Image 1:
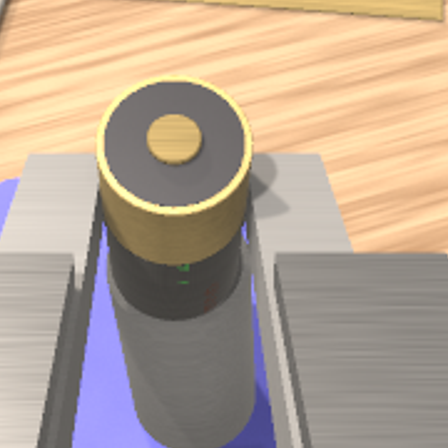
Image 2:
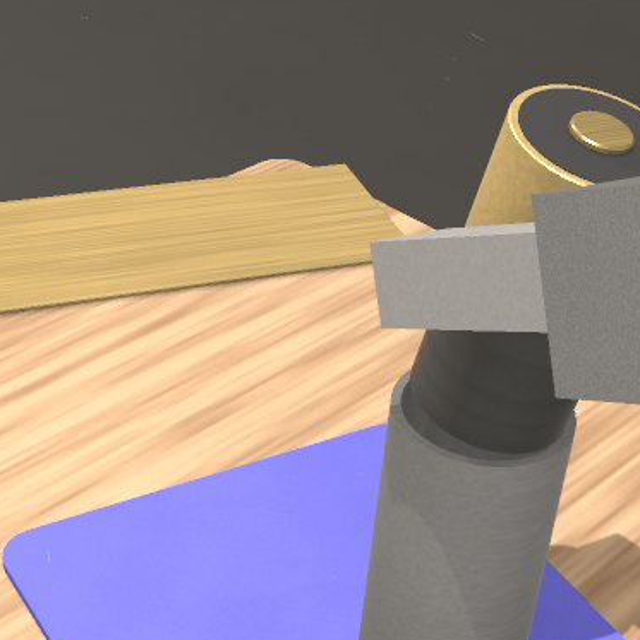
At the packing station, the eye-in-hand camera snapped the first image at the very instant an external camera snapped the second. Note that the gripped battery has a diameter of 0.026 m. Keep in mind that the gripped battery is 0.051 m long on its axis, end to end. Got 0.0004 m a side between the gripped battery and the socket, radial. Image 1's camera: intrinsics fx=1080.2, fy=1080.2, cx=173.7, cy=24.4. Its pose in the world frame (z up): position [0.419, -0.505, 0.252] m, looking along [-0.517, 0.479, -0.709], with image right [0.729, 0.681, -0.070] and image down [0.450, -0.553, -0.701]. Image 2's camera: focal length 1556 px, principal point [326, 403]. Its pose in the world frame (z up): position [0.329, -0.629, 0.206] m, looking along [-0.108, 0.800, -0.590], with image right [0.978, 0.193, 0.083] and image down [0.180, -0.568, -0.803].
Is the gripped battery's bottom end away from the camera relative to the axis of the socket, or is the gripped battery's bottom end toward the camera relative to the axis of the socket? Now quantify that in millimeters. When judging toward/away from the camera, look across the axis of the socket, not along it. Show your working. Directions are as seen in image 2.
Image 2: leading end at [488, 396], socket at [483, 408]
Image 1: leading end at [174, 258], socket at [177, 262]
Let g be the gap along the axis, d the offset away from image 2's camera, and s the offset to the right in image 2
s ≈ 0.4 mm
In image 2 it looks 2.1 mm out along the axis: 0.81 g + 0.58 d = 2.1
In image 1 it looks -0.6 mm across the axis (right is positive): 0.75 d + 0.66 s = -0.6
Solving: g = 3.4 mm, d = -1.2 mm
So: 1.2 mm toward
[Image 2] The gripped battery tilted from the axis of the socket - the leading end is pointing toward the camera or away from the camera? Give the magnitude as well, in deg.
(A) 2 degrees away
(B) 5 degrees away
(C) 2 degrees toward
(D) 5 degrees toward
B
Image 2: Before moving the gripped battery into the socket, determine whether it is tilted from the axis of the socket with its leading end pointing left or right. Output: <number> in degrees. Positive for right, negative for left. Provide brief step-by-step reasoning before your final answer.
Leading end at [488, 396]
50 mm back along its center line: [599, 136]
If it were straight, that would be at [540, 107]
The difference has a component of 63.1 px right
At about 7.3 px/mm, that's 63.1 / 7.3 = 8.6 mm
Its upper end leans asin(8.6 / 50) = 10° that way, so its leading end points left
So: -10
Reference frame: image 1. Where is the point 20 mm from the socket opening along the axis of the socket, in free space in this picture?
[170, 205]
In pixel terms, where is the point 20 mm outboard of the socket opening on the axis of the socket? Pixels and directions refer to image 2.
[502, 303]
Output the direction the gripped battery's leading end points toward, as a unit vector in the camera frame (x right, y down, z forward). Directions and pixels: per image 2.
[-0.24, 0.71, 0.67]
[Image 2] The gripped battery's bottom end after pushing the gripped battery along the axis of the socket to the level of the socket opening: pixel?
[485, 413]
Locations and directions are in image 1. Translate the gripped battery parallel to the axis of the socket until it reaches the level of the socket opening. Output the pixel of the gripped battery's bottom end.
[175, 267]
